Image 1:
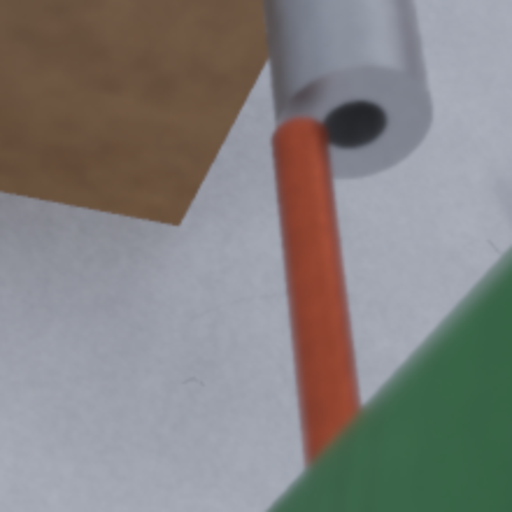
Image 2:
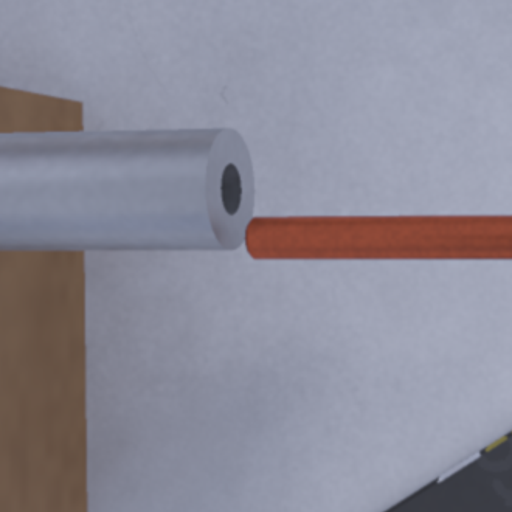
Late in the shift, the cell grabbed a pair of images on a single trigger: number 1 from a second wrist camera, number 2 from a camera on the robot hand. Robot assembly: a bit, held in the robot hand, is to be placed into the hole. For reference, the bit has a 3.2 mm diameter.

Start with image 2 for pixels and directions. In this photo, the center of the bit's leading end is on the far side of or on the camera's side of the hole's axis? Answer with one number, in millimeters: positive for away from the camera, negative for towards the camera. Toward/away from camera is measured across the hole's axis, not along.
+0.1

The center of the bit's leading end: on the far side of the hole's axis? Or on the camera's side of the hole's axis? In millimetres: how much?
0.1 mm to the far side
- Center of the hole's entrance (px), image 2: (231, 189)
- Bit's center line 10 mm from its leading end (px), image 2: (383, 237)
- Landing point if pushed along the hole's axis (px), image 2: (232, 238)
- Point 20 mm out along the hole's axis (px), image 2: (500, 186)
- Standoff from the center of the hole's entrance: 1.5 mm
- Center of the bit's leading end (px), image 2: (251, 238)
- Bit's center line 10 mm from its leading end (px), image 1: (314, 270)
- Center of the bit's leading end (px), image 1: (298, 133)
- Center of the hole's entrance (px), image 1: (354, 125)
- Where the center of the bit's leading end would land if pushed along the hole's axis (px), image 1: (296, 114)
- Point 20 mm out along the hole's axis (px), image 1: (392, 408)

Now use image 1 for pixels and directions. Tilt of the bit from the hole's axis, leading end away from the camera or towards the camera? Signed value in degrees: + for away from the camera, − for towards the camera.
0.0
